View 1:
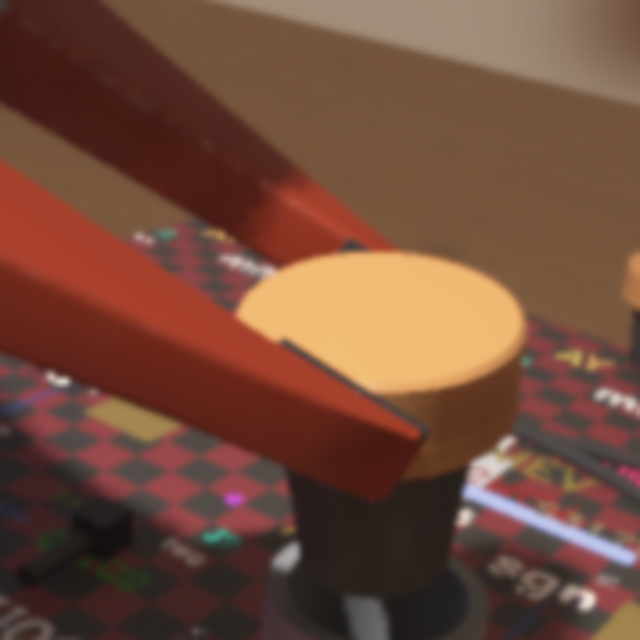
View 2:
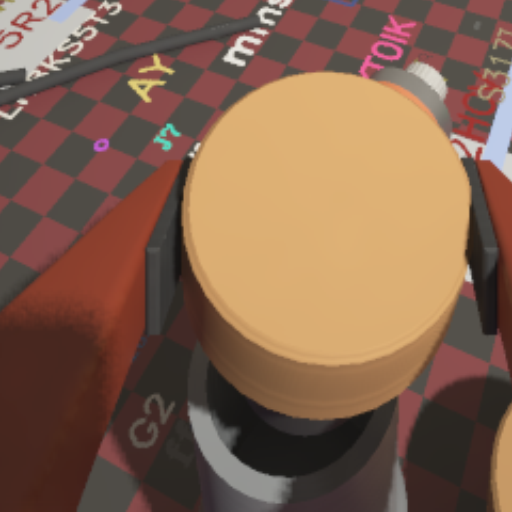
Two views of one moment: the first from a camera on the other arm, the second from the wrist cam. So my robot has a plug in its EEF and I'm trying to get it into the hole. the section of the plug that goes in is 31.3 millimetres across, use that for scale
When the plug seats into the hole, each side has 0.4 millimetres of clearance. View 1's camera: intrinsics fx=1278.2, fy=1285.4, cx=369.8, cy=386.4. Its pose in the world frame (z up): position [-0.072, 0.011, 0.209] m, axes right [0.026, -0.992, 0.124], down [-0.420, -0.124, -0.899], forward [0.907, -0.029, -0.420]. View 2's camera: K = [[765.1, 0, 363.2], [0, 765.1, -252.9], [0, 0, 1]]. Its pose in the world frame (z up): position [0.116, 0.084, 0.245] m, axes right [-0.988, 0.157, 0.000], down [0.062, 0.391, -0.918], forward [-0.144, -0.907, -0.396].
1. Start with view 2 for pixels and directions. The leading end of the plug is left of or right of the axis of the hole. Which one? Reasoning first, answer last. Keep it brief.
Bottom at [306, 344], hole at [294, 366]
Gap along the axis ≈ 9.4 mm
Pushed straight in, it lands at [308, 376]
Its miss has a component of 13.2 px right
Scale that way ≈ 5.52 px/mm
Offset = 13.2 / 5.52 = 2.4 mm
Answer: Right
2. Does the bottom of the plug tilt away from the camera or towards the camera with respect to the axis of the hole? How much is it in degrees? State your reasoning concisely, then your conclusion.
Bottom at [306, 344]
30 mm back along its center line: [322, 248]
If it were straight, that would be at [301, 232]
The difference has a component of 17.2 px towards the camera
At about 6.1 px/mm, that's 17.2 / 6.1 = 2.8 mm
Its tail end leans asin(2.8 / 30) = 5° that way, so its bottom points away from the camera
Answer: Away, 5°
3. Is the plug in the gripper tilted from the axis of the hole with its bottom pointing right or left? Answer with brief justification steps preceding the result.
Bottom at [306, 344]
30 mm back along its center line: [322, 248]
If it were straight, that would be at [301, 232]
The difference has a component of 19.8 px right
At about 6.26 px/mm, that's 19.8 / 6.26 = 3.2 mm
Its tail end leans asin(3.2 / 30) = 6° that way, so its bottom points left
Answer: Left
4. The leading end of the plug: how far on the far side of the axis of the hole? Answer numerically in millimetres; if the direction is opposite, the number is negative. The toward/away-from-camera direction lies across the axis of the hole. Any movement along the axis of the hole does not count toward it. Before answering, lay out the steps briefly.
View 2: bottom at [306, 344], hole at [294, 366]
View 1: bottom at [374, 549], hole at [378, 589]
Let g be the gap along the axis, d the offset away from view 2's camera, and s the offset to the right in view 2
s ≈ 2.4 mm
In view 2 it looks 2.7 mm out along the axis: 0.47 g + 0.88 d - 0.01 s = 2.7
In view 1 it looks 6.4 mm out along the axis: 0.83 g + 0.02 d - 0.55 s = 6.4
Solving: g = 9.3 mm, d = -1.9 mm
Answer: -1.9
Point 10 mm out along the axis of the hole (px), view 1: [386, 540]
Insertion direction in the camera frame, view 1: [-0.12, 0.90, 0.42]
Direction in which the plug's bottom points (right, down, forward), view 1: [-0.03, 0.86, 0.51]
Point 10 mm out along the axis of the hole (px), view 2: [292, 333]
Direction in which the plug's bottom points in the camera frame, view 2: [-0.12, 0.88, 0.46]
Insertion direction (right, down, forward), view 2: [0.00, 0.92, 0.40]
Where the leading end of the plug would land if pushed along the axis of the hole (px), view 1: [367, 595]
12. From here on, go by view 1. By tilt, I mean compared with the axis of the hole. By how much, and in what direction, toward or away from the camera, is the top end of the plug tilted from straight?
6° toward the camera
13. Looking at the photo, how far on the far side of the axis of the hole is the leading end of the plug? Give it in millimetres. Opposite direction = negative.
-2.5
